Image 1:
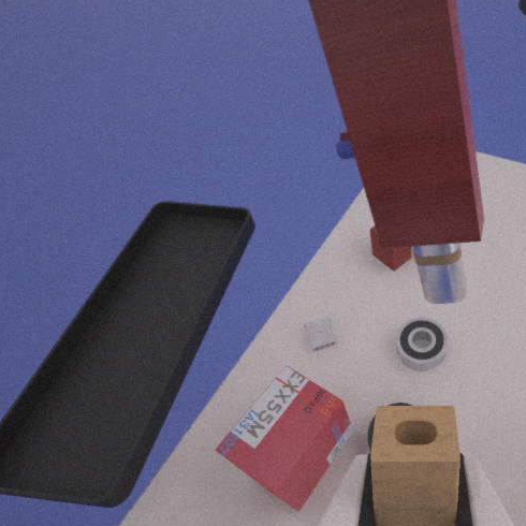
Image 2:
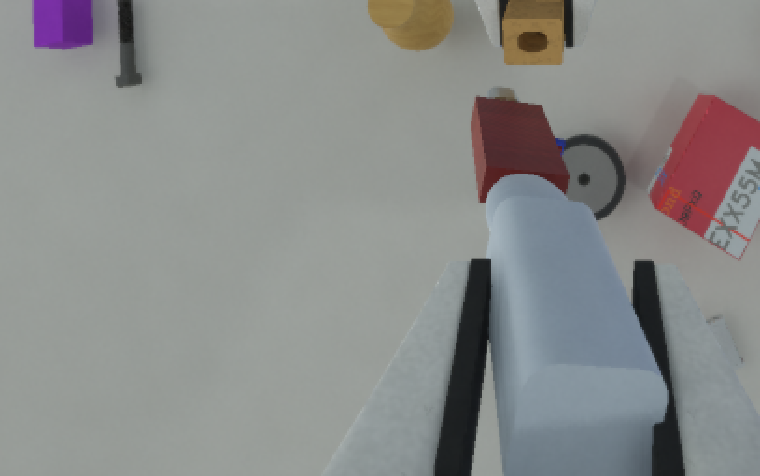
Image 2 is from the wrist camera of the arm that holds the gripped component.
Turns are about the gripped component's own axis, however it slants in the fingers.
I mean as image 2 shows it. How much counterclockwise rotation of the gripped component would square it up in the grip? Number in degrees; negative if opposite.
11

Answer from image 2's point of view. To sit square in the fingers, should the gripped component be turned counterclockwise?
Yes

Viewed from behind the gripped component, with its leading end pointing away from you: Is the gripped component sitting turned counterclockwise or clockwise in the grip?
Clockwise
